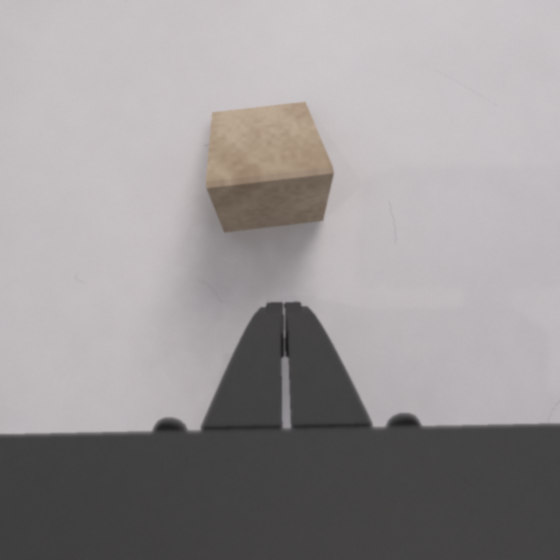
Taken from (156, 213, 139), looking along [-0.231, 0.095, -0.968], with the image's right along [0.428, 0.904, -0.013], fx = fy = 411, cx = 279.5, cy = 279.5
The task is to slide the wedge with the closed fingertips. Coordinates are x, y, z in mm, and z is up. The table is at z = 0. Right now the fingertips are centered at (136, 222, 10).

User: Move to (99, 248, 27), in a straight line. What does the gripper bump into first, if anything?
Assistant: The wedge

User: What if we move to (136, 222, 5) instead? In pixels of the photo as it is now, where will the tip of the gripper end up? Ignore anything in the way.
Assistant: (284, 316)
